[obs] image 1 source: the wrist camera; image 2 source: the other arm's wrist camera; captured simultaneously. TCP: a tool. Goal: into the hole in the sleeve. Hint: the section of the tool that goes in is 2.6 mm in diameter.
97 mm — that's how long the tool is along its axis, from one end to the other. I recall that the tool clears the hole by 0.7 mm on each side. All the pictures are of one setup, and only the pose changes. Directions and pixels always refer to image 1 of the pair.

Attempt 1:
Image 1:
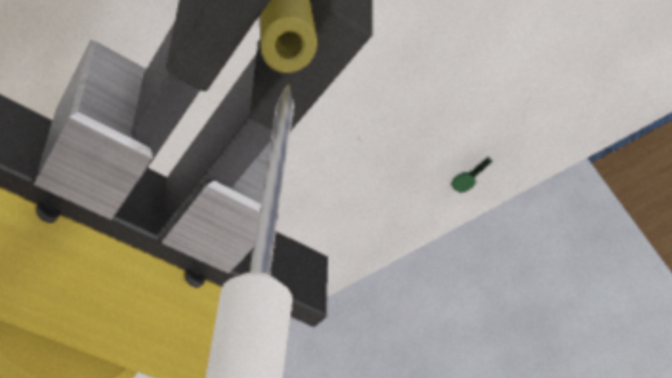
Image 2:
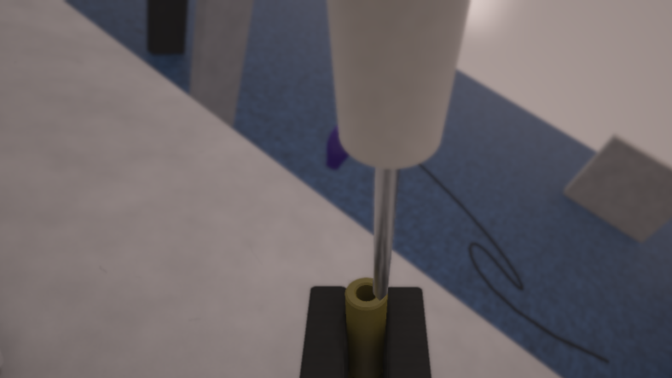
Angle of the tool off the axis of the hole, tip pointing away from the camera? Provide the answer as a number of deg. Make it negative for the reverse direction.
-12
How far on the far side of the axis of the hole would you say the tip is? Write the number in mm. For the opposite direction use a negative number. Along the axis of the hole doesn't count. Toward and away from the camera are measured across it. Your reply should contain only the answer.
4.6
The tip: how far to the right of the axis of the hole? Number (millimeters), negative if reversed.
-0.9
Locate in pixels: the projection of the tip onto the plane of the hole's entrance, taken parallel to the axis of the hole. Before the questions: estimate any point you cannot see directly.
(286, 77)
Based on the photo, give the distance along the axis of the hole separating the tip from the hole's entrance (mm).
2.6 mm

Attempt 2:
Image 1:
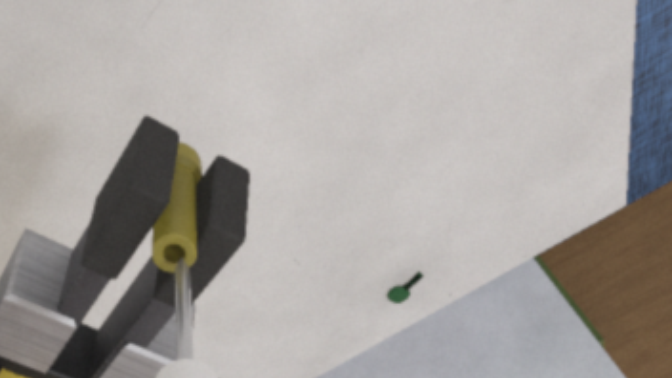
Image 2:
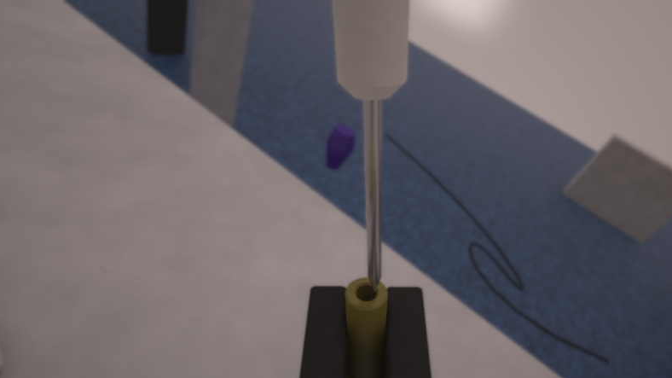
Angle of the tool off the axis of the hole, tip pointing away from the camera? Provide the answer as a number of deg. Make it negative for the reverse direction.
6
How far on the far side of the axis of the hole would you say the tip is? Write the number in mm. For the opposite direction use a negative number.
0.7
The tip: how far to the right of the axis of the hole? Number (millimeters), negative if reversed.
1.4
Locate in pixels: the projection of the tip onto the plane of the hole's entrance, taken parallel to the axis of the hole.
(181, 258)
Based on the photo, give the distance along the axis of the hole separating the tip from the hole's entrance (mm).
0.2 mm

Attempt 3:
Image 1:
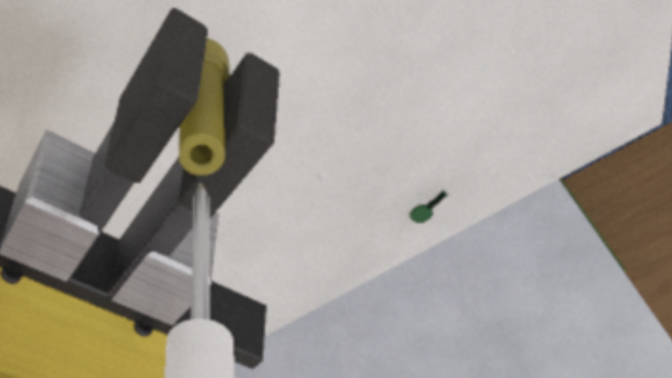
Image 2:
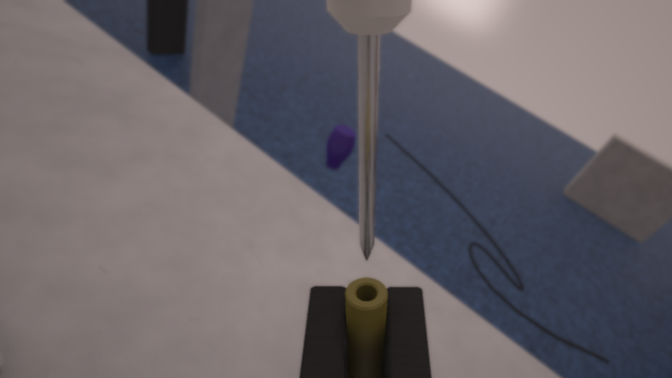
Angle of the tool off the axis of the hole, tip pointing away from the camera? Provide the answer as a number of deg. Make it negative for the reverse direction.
0
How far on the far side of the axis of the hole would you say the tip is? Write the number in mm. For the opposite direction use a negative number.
0.0
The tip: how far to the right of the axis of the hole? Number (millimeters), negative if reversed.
0.0
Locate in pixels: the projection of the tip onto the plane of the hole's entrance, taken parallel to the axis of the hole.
(201, 156)
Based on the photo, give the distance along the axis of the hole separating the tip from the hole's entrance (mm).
8.5 mm

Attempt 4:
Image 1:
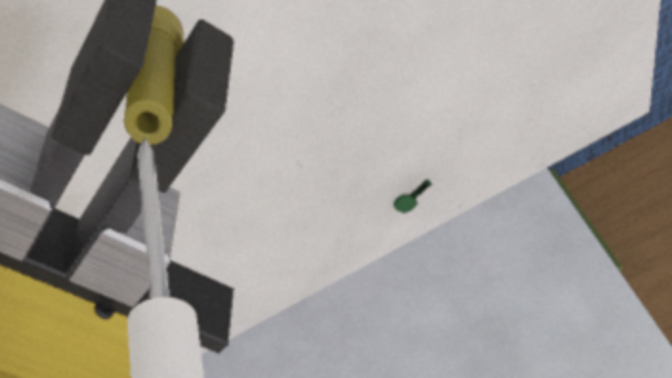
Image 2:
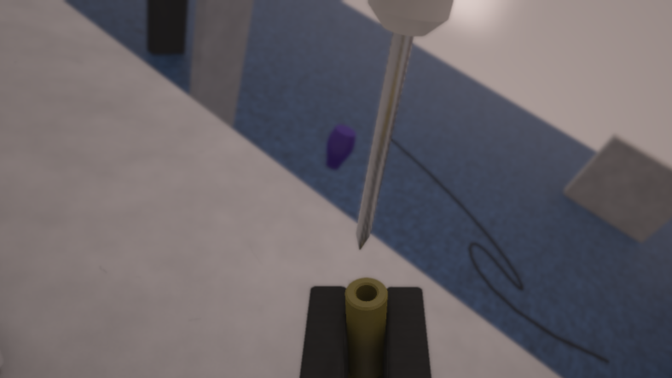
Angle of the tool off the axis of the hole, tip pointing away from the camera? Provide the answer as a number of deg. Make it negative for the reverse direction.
-6
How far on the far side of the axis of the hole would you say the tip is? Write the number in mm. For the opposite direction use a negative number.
-2.6
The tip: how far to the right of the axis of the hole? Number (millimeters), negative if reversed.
-0.3
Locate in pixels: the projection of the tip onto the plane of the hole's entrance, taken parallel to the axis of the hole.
(146, 109)
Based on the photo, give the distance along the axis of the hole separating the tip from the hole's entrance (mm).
8.9 mm
